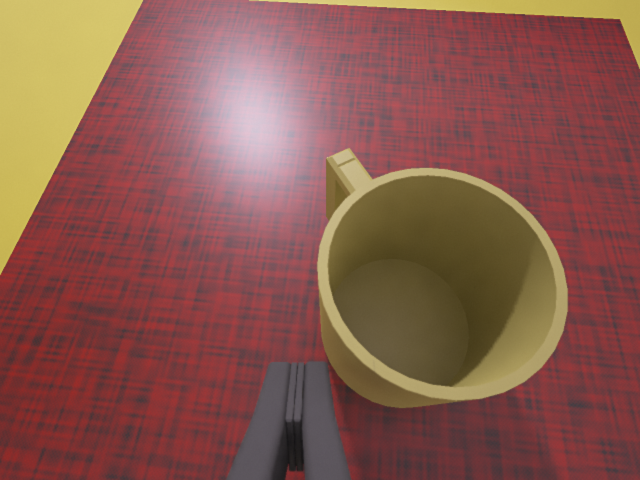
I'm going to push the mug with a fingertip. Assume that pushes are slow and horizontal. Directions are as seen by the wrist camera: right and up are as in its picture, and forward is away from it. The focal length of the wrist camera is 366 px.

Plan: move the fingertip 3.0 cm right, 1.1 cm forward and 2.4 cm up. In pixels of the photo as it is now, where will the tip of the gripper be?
[375, 315]

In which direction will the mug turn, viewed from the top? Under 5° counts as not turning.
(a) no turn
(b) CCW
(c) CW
a
